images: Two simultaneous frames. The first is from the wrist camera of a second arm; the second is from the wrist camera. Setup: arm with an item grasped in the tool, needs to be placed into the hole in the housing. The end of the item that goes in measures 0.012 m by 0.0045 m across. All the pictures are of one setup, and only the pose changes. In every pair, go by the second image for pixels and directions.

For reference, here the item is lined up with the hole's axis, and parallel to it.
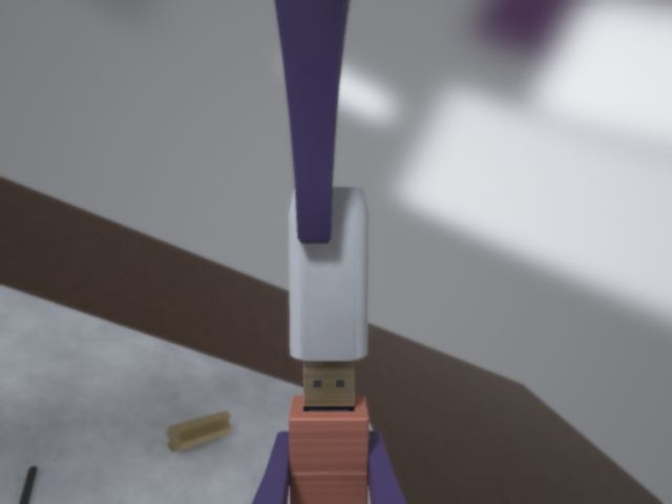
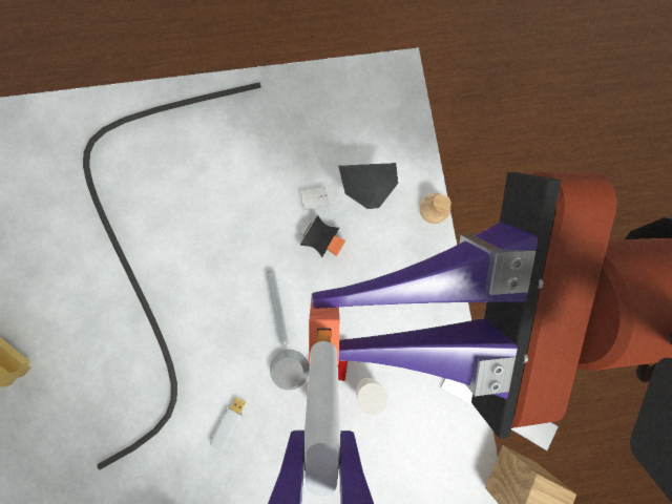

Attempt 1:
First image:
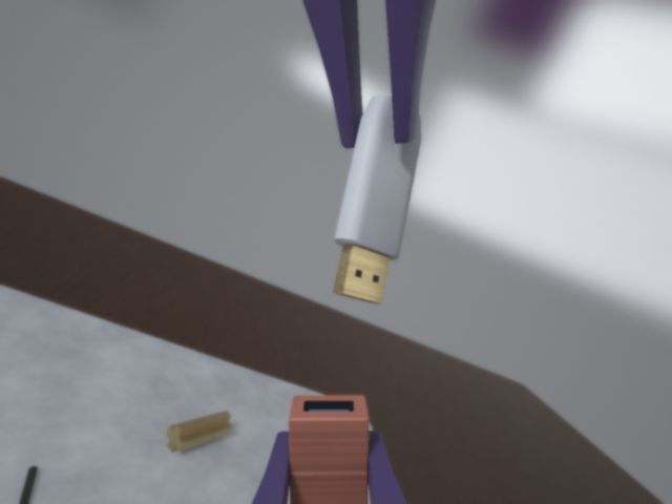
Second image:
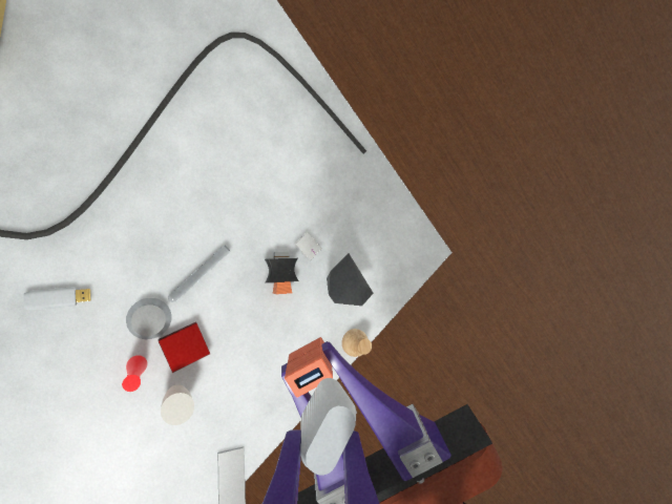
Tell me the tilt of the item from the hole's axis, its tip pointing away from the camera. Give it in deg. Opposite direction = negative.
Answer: 21
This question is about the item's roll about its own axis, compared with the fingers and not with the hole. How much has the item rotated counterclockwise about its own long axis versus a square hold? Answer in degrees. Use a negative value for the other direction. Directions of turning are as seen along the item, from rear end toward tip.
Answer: -29
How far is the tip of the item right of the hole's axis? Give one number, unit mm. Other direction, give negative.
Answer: 4.4
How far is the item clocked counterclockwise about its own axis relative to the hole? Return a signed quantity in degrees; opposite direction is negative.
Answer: 30
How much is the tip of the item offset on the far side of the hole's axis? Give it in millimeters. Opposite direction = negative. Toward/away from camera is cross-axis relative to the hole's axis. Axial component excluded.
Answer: -6.0
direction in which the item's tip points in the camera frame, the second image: [-0.09, 0.21, 0.97]
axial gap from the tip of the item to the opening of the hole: 25.8 mm
